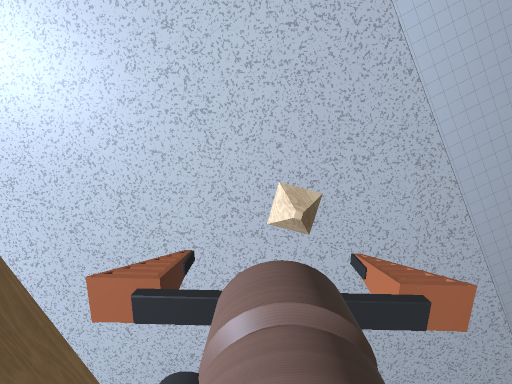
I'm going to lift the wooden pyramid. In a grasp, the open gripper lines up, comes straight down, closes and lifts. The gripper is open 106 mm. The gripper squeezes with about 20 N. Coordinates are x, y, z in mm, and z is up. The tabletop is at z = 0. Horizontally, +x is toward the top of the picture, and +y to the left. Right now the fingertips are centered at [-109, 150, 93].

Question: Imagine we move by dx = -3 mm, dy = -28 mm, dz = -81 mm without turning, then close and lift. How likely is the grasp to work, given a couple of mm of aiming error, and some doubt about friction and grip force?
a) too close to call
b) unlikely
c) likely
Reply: b
